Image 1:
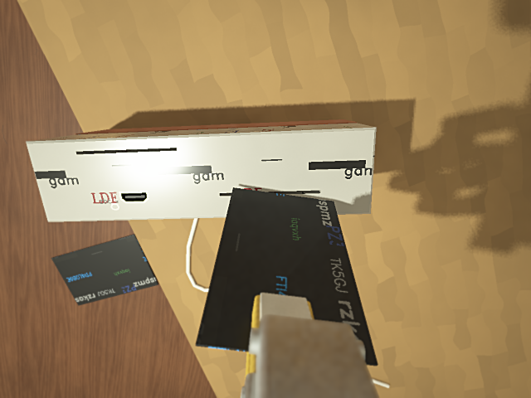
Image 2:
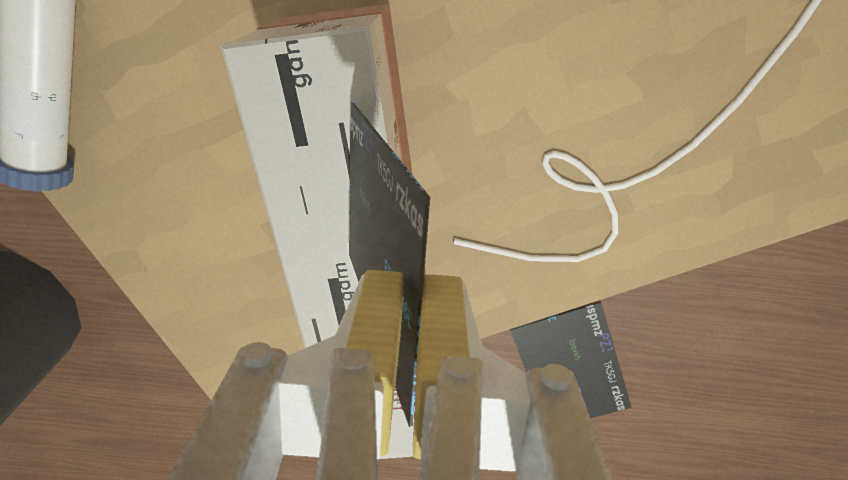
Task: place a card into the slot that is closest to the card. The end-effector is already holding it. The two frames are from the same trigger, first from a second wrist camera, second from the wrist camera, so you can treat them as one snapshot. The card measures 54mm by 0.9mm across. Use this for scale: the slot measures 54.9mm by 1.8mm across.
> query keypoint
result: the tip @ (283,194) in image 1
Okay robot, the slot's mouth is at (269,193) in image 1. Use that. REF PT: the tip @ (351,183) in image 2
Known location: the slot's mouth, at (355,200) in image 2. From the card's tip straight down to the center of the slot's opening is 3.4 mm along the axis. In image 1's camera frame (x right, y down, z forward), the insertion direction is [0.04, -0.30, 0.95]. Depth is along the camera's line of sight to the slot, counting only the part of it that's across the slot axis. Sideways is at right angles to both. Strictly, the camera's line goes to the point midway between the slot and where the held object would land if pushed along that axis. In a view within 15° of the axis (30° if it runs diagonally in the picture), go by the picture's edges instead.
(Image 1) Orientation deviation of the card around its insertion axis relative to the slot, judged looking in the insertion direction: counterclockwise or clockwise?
clockwise

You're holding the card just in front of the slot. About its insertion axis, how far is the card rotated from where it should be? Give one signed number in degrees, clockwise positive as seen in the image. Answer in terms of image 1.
+11.0°

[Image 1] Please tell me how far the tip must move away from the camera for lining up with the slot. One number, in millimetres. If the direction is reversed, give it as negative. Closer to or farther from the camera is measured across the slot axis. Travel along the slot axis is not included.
0

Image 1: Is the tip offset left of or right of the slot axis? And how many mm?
Right, 8 mm

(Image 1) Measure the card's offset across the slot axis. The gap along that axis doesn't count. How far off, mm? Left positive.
-8 mm

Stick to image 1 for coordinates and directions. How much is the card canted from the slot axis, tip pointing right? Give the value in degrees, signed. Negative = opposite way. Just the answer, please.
-0.6

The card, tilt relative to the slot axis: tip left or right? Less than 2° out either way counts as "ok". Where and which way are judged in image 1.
ok

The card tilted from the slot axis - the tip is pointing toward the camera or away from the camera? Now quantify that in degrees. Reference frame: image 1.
Toward, 16.6°

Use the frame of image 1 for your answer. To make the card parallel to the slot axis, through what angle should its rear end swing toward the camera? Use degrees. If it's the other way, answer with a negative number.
+16.6

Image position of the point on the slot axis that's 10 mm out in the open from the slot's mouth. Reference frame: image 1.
(269,198)

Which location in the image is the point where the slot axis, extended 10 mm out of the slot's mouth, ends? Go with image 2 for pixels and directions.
(352,211)

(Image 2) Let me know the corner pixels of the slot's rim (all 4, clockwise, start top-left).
(338,124), (344,124), (371,266), (366,266)

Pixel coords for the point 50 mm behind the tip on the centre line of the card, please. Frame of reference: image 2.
(381,247)

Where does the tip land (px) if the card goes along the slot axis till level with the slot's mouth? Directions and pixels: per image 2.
(352,179)

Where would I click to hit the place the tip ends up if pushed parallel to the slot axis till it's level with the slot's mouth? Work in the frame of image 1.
(283,193)

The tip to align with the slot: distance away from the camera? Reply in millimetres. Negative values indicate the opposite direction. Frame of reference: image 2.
+7

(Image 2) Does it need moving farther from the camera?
Yes.
